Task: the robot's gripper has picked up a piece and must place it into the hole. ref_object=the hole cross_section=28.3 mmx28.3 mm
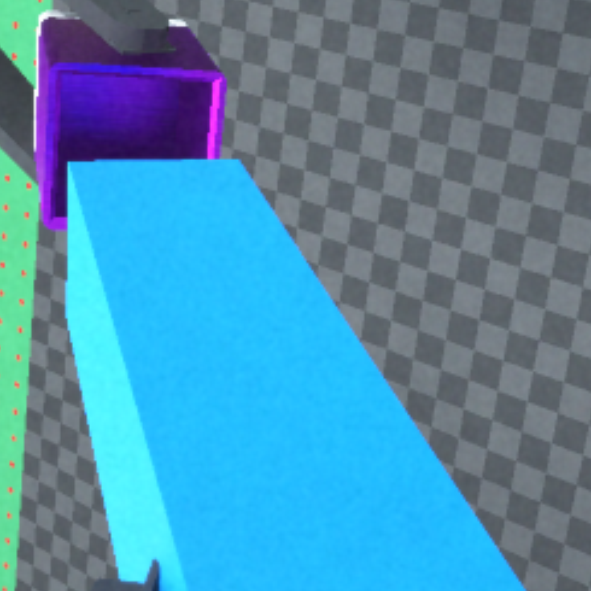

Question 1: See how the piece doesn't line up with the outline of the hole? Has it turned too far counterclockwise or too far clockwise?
counterclockwise
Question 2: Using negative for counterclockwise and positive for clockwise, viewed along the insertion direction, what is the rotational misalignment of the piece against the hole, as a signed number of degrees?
-2°
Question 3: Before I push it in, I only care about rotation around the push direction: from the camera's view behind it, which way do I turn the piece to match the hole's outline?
Clockwise
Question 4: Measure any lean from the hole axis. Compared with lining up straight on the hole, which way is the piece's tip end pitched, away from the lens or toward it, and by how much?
Toward the lens, 2°
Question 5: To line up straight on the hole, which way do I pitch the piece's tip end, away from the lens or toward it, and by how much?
Away from the lens, 2°
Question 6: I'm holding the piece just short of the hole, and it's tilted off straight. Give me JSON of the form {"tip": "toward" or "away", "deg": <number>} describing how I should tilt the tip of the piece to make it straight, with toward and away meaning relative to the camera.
{"tip": "away", "deg": 2}
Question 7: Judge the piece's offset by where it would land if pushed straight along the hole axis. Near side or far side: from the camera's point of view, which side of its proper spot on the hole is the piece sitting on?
Far side
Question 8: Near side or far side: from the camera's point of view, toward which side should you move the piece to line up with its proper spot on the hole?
Near side
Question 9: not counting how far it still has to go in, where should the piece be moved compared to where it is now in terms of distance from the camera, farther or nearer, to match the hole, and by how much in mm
nearer, 5.5 mm
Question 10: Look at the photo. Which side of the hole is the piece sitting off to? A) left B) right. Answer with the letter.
A
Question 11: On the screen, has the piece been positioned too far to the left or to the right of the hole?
It has been positioned too far to the left.
